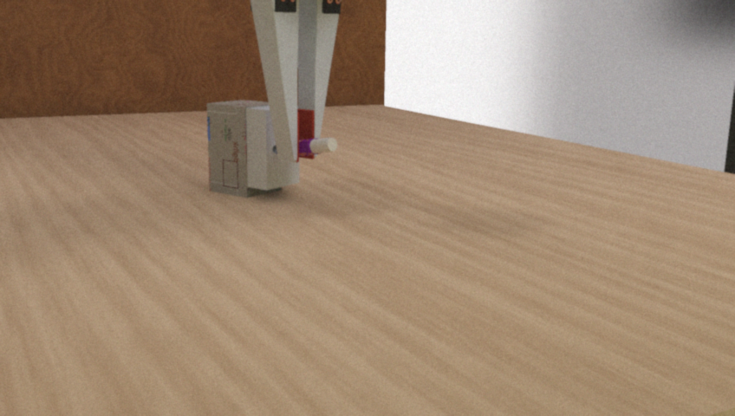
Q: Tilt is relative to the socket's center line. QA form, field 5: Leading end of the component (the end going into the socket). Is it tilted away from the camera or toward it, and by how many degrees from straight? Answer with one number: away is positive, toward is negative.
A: 8.7°
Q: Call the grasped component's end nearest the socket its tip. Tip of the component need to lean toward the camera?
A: Yes
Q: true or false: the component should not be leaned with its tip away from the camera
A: true
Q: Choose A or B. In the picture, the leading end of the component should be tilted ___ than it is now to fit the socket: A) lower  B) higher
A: B
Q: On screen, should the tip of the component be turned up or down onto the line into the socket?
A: up
